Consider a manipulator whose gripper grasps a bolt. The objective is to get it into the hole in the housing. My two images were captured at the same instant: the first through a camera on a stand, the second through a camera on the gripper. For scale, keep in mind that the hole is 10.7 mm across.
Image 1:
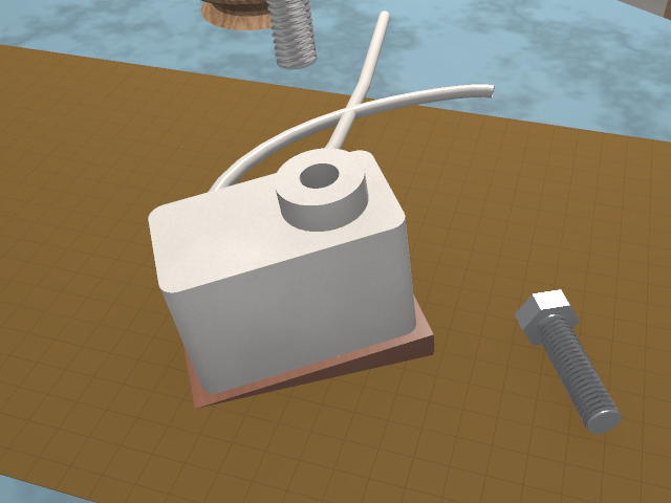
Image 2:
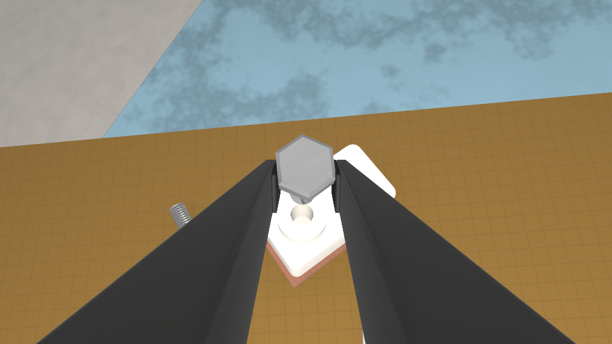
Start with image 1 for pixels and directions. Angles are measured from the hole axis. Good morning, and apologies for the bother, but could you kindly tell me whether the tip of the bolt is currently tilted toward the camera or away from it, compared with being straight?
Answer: Toward
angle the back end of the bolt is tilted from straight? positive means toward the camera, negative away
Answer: -8°
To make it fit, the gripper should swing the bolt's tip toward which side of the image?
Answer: Right
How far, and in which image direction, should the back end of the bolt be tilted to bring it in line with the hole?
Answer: 3° to the left
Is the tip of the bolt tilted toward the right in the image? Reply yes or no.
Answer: no
